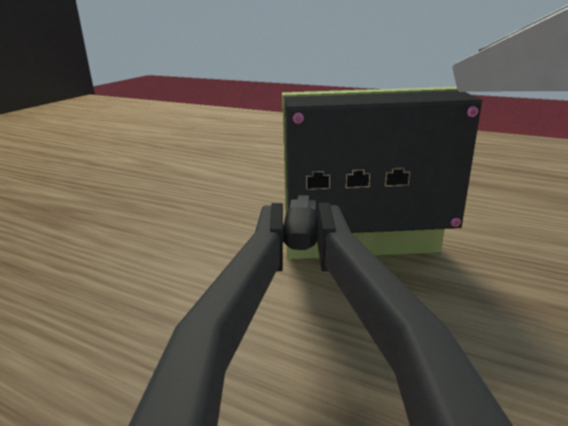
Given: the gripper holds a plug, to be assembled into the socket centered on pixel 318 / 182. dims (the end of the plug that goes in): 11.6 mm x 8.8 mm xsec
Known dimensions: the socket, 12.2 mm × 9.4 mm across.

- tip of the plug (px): x=303, y=206
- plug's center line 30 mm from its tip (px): x=299, y=235
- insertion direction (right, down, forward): [-0.04, -0.43, 0.90]
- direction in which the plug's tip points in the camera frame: [0.09, -0.44, 0.89]
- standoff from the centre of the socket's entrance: 30 mm
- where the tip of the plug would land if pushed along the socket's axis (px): x=298, y=183
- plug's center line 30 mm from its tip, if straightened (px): x=309, y=234
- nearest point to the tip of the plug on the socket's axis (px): x=325, y=204
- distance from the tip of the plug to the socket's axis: 10 mm
